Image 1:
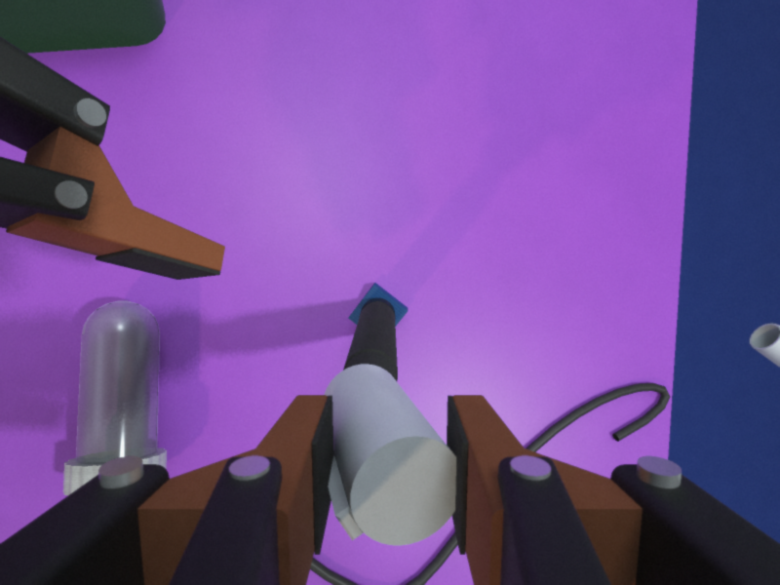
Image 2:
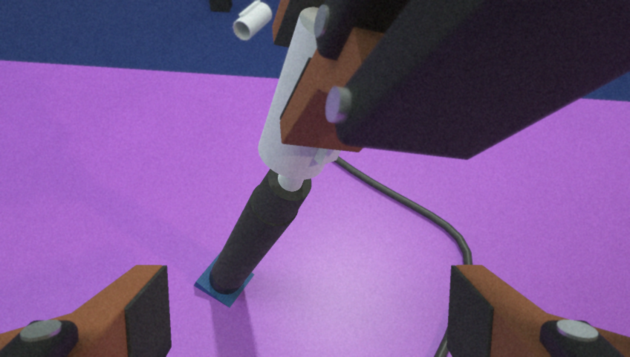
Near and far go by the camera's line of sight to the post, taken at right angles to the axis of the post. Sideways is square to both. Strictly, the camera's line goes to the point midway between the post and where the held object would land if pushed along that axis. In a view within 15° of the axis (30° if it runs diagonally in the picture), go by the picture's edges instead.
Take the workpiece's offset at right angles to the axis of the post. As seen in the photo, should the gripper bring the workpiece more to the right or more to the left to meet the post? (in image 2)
It should bring it more to the right.

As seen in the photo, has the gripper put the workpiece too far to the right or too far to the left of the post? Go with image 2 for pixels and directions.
It has put it too far to the left.

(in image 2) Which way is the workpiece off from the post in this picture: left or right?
left

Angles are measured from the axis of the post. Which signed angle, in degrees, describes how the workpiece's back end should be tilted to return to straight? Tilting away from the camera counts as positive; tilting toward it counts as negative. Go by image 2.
-13°

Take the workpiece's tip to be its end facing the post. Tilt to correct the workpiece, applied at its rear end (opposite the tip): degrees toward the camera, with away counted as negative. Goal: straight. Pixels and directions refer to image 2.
13°

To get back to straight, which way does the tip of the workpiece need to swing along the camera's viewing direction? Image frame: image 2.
Away from the camera

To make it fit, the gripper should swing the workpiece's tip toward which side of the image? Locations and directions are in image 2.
Left

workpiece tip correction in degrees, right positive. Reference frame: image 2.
-7

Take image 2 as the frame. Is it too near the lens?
Yes

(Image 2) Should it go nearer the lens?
No

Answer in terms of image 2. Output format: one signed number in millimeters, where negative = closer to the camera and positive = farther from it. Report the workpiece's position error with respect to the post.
-3
